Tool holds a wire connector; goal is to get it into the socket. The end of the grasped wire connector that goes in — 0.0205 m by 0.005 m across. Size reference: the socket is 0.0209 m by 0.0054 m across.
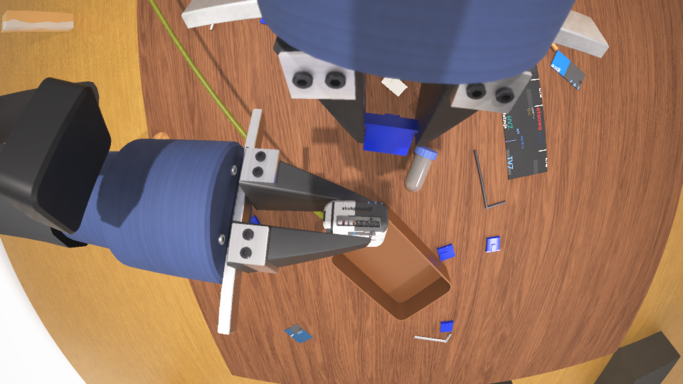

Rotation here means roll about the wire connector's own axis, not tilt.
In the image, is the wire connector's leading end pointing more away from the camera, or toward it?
away
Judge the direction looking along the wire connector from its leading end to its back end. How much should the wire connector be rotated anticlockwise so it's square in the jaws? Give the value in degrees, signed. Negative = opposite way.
-3
